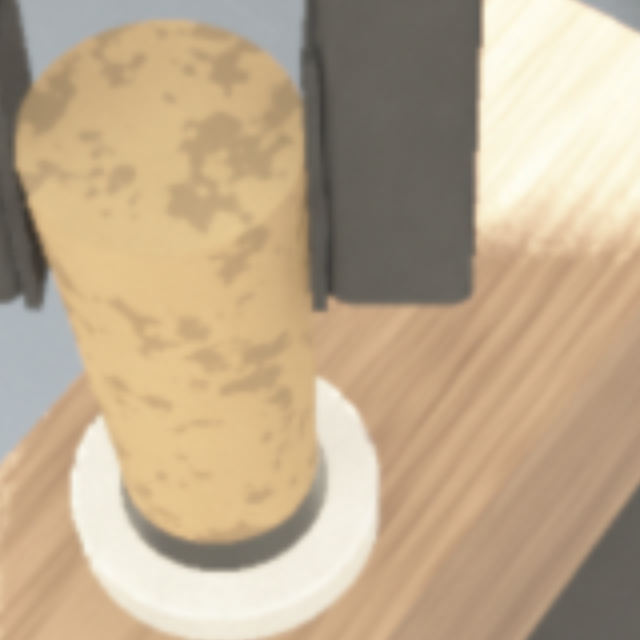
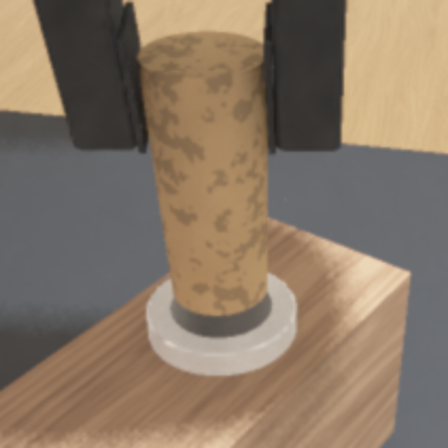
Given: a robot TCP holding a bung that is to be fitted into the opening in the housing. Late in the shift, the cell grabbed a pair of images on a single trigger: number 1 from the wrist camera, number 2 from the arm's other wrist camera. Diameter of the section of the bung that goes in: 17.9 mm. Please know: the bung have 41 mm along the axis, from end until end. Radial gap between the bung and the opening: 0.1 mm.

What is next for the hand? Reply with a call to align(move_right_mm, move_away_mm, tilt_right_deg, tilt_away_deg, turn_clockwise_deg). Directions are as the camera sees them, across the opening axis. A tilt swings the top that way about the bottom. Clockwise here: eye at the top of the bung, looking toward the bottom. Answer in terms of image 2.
align(0.0, 0.0, 1, -1, 0)
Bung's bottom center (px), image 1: [219, 455]
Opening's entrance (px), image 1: [224, 479]
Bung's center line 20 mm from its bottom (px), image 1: [195, 322]
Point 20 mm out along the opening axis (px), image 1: [198, 348]
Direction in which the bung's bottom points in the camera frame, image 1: [-0.01, 0.39, 0.92]
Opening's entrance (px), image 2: [221, 305]
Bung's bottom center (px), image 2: [220, 286]
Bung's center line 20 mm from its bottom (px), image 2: [212, 184]
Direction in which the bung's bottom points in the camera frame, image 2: [-0.01, 0.79, 0.61]
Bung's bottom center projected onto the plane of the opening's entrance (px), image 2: [221, 305]
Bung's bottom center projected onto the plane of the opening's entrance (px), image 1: [224, 480]

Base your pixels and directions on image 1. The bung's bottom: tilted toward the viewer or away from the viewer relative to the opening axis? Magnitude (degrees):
1° away

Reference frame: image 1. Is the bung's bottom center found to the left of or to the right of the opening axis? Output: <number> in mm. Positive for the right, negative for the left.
0

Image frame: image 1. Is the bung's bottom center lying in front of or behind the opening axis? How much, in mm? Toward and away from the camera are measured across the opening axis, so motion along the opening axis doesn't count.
0 mm
